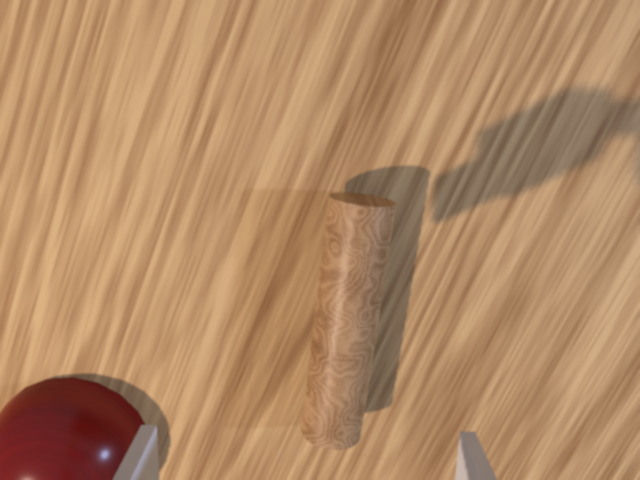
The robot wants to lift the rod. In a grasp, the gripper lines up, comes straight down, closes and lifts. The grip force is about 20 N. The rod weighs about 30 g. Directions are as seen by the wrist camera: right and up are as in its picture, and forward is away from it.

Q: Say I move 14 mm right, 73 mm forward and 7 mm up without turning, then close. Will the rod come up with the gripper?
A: No

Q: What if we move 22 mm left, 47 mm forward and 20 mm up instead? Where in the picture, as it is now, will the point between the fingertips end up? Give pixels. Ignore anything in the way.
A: (243, 339)

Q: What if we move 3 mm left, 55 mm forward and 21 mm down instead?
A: (303, 452)
